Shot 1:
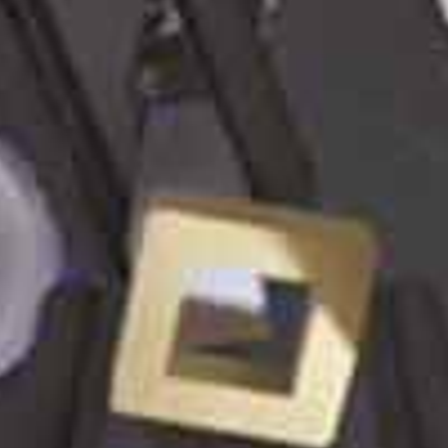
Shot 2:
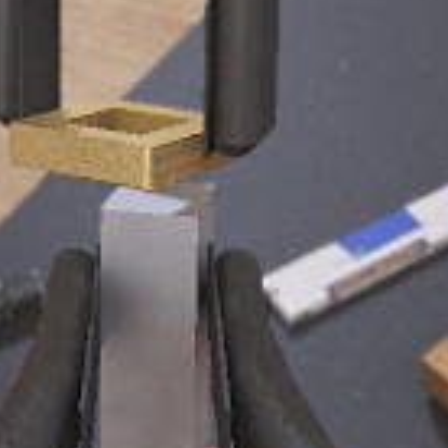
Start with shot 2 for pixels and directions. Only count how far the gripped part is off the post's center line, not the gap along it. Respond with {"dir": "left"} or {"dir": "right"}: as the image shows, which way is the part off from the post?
{"dir": "left"}

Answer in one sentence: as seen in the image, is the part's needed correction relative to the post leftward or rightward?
Its needed correction is rightward.

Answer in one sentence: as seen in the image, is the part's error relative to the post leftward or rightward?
Its error is leftward.

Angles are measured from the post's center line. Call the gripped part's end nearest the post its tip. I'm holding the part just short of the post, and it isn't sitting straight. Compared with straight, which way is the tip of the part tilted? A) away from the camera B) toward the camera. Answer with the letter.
B

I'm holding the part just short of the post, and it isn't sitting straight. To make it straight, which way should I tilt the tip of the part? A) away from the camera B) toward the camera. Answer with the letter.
A
